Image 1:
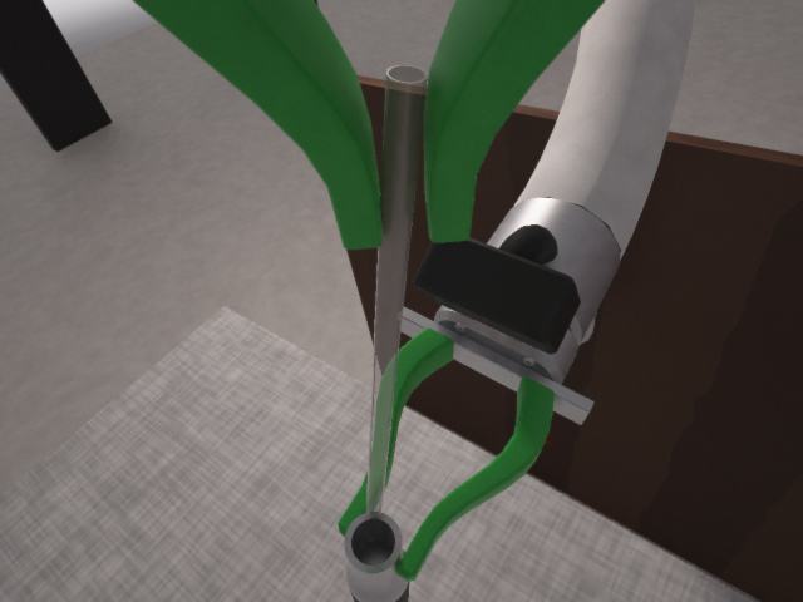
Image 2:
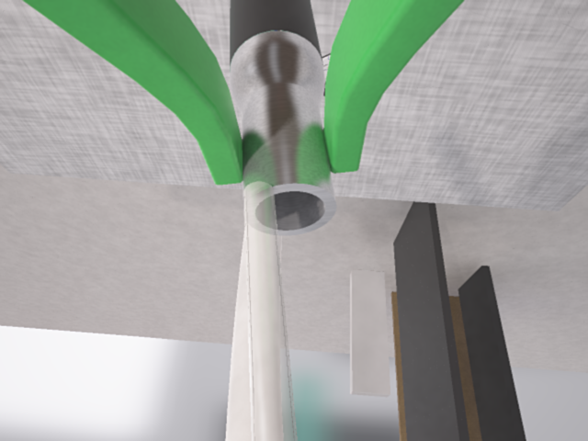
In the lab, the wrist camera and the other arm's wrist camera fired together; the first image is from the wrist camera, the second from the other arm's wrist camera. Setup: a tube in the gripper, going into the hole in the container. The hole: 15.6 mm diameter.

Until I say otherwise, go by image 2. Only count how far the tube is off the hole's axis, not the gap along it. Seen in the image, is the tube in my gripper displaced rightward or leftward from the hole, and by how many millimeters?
Leftward, 6.3 mm
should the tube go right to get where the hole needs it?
yes
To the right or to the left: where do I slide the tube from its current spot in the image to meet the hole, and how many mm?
To the right, 6.3 mm
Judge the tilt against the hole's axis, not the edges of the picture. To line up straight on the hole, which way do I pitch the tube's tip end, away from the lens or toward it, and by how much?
Toward the lens, 5.4°
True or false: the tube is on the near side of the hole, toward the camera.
True
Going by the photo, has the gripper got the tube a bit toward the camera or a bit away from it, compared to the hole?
A bit toward the camera, 8.9 mm.
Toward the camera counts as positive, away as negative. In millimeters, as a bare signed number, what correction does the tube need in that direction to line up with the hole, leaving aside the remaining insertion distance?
-8.9
